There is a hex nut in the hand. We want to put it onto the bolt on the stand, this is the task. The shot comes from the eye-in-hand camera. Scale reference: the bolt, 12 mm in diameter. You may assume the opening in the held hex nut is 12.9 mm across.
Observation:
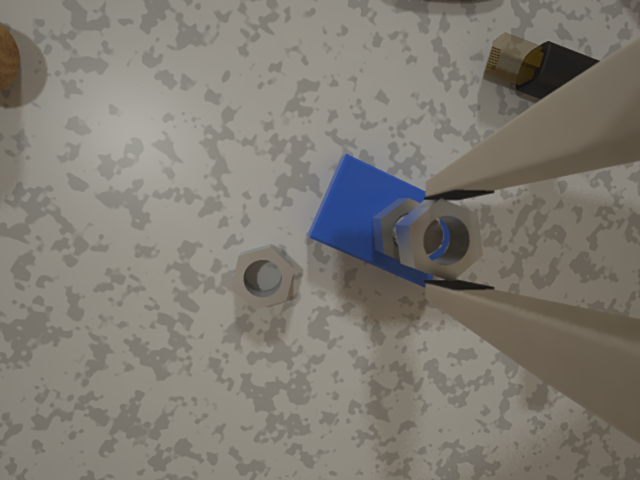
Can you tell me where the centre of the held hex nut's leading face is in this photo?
(429, 238)

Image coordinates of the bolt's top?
(425, 235)

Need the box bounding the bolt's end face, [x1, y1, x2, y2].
[406, 215, 444, 255]

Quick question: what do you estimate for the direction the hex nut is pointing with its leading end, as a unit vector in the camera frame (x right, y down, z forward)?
[-0.15, -0.06, 0.99]

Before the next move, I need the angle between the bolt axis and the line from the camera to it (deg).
24°

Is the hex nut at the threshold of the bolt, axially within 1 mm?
Yes

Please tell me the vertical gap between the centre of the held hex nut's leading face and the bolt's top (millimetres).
0.7 mm

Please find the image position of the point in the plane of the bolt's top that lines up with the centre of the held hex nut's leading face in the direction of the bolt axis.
(428, 238)

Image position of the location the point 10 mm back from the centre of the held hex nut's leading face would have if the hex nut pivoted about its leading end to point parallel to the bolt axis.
(445, 242)

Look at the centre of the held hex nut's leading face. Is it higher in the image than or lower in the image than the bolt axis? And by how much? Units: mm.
Lower, 0.5 mm

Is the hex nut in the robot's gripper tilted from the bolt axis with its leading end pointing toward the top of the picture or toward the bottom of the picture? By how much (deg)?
Down, 2°

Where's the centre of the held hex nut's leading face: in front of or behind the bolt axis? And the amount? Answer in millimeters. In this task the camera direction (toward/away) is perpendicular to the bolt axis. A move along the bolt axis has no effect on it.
Behind, 1.0 mm

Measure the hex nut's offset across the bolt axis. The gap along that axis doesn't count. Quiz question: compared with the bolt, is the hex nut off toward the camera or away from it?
Away from it
